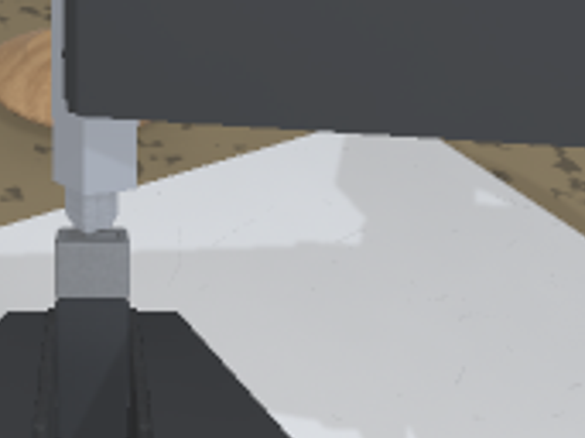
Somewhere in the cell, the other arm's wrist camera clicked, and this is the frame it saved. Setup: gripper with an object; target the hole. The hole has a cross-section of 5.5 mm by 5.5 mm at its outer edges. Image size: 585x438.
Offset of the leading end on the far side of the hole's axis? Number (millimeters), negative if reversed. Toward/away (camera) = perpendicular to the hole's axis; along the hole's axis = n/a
0.0
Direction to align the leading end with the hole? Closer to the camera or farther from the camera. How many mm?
0.0 mm
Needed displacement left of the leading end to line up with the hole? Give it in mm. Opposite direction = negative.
0.2
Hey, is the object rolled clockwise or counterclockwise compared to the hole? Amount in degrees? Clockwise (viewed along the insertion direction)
Can't tell exactly from this view: probably between 14 degrees counterclockwise and 51 degrees counterclockwise. I'd look again from closer, or from another side.
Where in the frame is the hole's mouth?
[92, 234]
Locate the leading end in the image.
[93, 228]
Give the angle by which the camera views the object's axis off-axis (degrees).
75
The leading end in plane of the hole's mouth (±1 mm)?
Yes
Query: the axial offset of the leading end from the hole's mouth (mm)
0.7
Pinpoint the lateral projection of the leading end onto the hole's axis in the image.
[92, 228]
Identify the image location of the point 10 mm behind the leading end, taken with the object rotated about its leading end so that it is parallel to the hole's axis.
[93, 139]
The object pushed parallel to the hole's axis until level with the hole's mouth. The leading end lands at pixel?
[93, 234]
